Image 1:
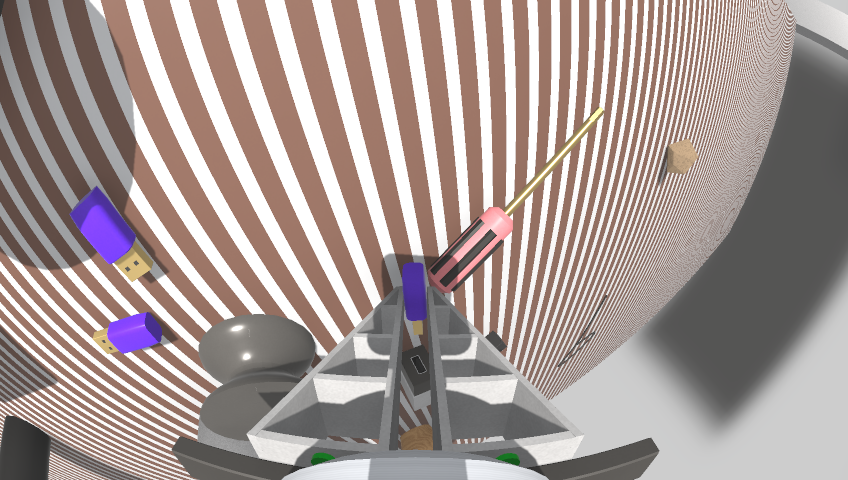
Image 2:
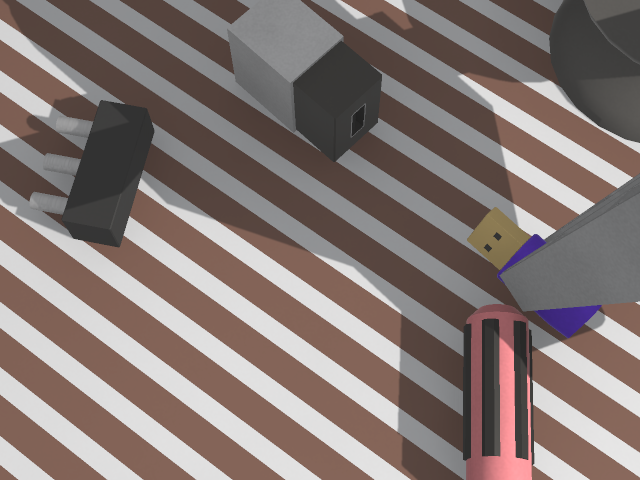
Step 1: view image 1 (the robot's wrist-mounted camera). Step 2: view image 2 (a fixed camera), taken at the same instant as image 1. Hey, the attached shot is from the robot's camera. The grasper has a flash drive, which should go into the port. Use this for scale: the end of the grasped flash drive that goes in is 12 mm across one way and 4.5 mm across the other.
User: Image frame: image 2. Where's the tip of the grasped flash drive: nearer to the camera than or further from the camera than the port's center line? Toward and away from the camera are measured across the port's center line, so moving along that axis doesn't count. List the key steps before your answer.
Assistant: Image 2: leading end at x=480, y=223, port at x=358, y=120
Image 1: leading end at x=418, y=325, port at x=418, y=364
Let g be the gap along the axis, d the offset away from image 2's camera, and s the offset downward in image 2
s ≈ -0.5 mm
In image 2 it looks 41.5 mm out along the axis: 0.95 g + 0.32 d = 41.5
In image 1 it looks 0.6 mm across the axis (right is positive): -0.71 d + 0.7 s = 0.6
Solving: g = 44.1 mm, d = -1.3 mm
Answer: Nearer
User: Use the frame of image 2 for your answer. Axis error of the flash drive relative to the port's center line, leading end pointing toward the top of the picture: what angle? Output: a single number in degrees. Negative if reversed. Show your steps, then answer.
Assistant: Leading end at x=480, y=223
30 mm back along its center line: x=568, y=302
If it were straight, that would be at x=570, y=300
The difference has a component of 2.9 px toward the bottom of the picture
At about 3.98 px/mm, that's 2.9 / 3.98 = 0.7 mm
Its tail end leans asin(0.7 / 30) = 1° that way, so its leading end points toward the top of the picture
Answer: +1
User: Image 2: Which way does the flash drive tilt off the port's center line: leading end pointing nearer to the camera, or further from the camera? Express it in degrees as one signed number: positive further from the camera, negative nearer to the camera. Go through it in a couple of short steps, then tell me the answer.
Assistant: If it were straight, the flash drive would be seen about 81° from end-on
It's seen about 86° from end-on
Its tail end leans 86 - 81 = 5° further from the camera, so its leading end points nearer to the camera
Answer: -5
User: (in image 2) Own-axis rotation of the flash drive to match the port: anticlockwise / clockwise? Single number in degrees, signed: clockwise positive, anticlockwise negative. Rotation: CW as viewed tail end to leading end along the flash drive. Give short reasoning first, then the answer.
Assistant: Across its leading end, its midline runs from x=470, y=236 to x=491, y=209
Matched to the port, that would run from x=475, y=230 to x=485, y=215
So it's rolled about 24° clockwise
Answer: -24
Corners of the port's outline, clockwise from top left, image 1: x=411, y=358, x=418, y=355, x=426, y=370, x=419, y=373
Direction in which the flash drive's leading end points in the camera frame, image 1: [0.05, 0.82, 0.57]
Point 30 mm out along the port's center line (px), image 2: x=439, y=190
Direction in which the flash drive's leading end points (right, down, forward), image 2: [-0.72, -0.67, 0.18]
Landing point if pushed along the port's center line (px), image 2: x=358, y=118
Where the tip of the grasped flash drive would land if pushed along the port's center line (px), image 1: x=419, y=366
